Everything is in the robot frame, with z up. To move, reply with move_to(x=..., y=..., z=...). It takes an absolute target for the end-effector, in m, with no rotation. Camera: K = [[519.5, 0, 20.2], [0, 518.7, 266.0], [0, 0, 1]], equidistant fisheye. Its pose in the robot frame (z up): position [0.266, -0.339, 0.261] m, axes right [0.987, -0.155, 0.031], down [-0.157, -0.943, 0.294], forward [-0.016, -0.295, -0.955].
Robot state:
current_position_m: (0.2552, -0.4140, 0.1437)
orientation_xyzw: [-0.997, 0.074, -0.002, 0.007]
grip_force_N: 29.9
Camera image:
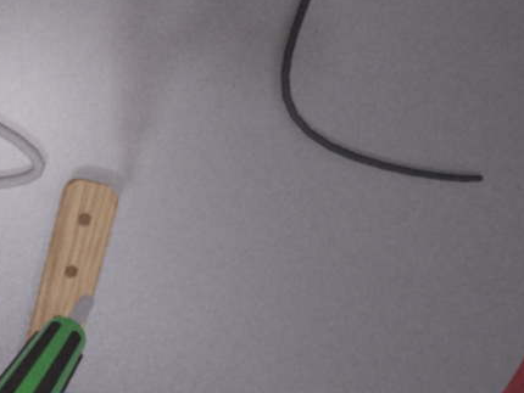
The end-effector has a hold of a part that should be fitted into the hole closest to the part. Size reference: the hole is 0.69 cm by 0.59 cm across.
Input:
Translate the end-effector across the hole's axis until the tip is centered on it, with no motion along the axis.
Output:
move_to(x=0.2542, y=-0.4164, z=0.1437)
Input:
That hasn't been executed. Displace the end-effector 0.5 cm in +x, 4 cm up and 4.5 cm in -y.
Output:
move_to(x=0.2602, y=-0.4590, z=0.1837)
